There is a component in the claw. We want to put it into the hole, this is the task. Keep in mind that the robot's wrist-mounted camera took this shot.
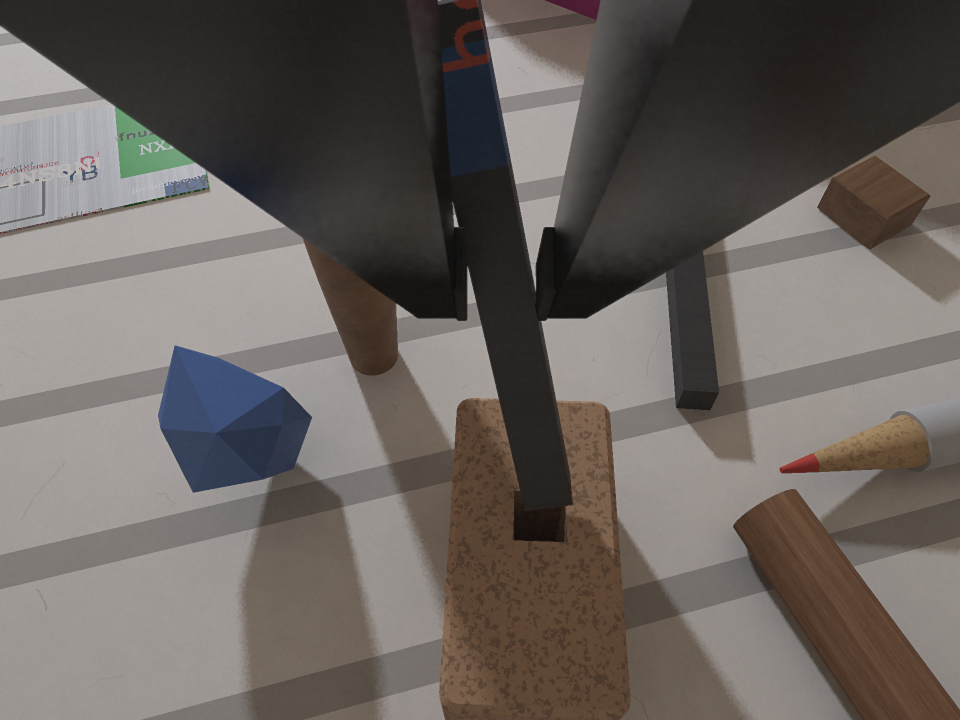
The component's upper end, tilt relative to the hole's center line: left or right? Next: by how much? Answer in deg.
17 degrees left

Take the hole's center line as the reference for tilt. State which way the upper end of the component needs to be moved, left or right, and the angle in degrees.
Right, 17 degrees

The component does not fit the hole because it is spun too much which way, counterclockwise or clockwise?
counterclockwise

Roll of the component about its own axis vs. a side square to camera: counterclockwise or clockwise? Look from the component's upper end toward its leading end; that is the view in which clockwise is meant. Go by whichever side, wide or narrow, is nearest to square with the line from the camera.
clockwise

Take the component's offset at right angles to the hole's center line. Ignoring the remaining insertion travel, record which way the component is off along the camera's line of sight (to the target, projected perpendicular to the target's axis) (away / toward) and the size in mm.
Away, 2.8 mm

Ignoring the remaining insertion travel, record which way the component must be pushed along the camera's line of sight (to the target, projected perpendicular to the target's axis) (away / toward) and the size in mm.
Toward, 2.8 mm

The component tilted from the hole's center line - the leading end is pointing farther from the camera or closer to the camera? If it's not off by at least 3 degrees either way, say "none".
closer

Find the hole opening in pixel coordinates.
(540, 515)

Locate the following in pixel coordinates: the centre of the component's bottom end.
(548, 492)

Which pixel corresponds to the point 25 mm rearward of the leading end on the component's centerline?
(524, 381)

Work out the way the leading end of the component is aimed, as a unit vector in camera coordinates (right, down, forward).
[0.21, 0.85, 0.48]

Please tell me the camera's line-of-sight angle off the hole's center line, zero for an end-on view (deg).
23

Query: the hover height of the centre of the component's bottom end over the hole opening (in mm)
5.2

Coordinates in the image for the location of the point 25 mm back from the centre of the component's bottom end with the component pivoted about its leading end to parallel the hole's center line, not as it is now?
(559, 427)

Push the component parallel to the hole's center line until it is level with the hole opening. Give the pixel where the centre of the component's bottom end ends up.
(546, 503)
